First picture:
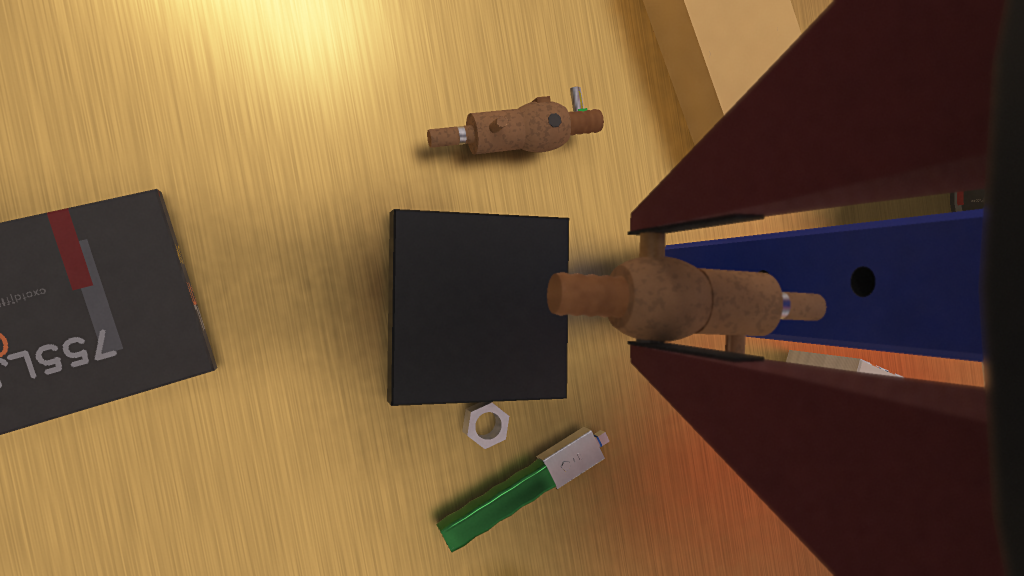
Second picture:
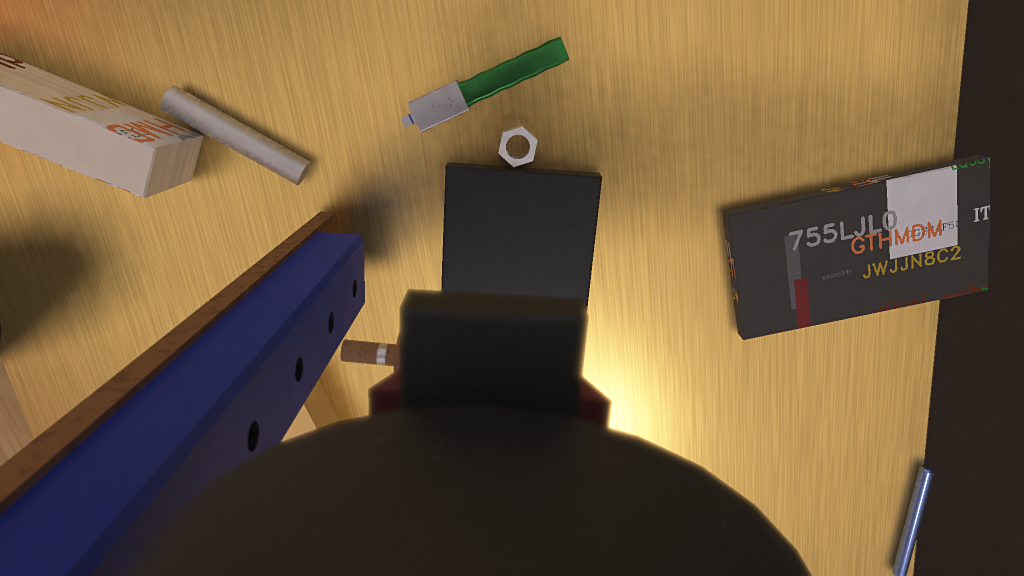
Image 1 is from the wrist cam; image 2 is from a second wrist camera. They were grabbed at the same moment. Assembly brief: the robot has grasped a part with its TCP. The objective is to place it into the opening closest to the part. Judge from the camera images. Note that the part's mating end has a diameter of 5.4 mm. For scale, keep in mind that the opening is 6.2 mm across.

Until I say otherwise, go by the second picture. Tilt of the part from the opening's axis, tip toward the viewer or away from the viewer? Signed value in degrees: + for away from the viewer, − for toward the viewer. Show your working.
If it were straight, the part would be seen about 77° from end-on
It's seen about 78° from end-on
Its tail end leans 78 - 77 = 1° away from the viewer, so its tip points toward the viewer
Answer: -1
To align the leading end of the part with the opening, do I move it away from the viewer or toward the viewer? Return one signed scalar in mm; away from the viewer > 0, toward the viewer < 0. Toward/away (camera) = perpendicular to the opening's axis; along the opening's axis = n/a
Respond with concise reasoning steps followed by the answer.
The second picture: tip at (343, 350), opening at (299, 369)
The first picture: tip at (816, 307), opening at (862, 281)
Let g be the gap along the axis, d the offset away from the second picture's camera, and s the offset downward in the second picture
s ≈ -5.2 mm
In the second picture it looks 9.8 mm out along the axis: 0.96 g + 0.28 d = 9.8
In the first picture it looks 8.1 mm out along the axis: 0.69 g + 0.65 d - 0.31 s = 8.1
Solving: g = 10.6 mm, d = -1.2 mm
Answer: 1.2
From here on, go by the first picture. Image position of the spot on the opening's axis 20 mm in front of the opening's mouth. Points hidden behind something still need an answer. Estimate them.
(782, 281)
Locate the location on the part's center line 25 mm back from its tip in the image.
(709, 301)
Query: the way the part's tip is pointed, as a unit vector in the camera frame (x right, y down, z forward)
[0.95, 0.05, 0.31]
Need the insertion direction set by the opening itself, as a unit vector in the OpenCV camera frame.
[0.95, 0.00, 0.31]
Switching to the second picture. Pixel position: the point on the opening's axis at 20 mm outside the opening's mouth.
(381, 373)
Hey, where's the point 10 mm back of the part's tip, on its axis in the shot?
(384, 354)
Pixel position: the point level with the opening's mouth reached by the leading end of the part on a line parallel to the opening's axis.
(299, 348)
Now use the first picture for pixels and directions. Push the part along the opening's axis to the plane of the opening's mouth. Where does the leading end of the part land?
(857, 306)
